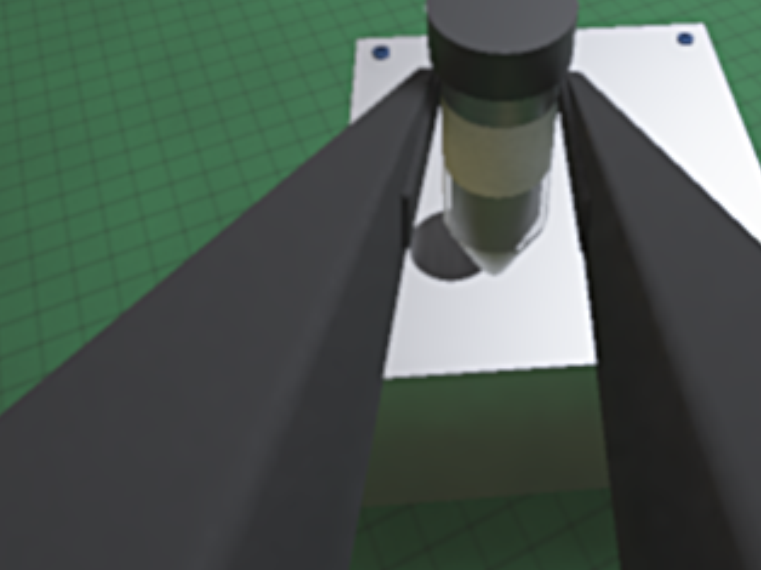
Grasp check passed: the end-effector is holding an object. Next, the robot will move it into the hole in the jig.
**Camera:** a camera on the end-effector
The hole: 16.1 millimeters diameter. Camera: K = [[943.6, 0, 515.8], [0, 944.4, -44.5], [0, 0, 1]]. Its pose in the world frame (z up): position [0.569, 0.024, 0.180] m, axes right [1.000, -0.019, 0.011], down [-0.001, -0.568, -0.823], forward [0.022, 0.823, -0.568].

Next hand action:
Swing the object's rear end 3° farther from the camera, pivoting on its lower end. Shift the object 6.7 mm left and 20.4 mm farther from the camera. Then slide it straight in.
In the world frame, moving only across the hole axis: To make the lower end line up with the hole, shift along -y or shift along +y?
+y
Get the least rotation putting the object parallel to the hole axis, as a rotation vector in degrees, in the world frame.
[-3, -1, 0]
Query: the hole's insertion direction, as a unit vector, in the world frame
[0.00, 0.00, -1.00]
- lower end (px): (494, 265)
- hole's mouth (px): (453, 244)
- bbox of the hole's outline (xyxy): [408, 208, 497, 282]
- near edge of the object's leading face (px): (494, 276)
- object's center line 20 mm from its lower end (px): (496, 178)
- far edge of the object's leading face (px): (493, 254)
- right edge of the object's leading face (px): (506, 264)
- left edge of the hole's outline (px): (408, 245)
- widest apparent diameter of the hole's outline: 90 px
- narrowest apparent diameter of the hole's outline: 73 px
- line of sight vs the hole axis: 38°
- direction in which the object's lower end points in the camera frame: [-0.03, 0.79, 0.61]
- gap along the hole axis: 20.4 mm
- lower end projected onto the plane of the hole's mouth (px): (494, 344)
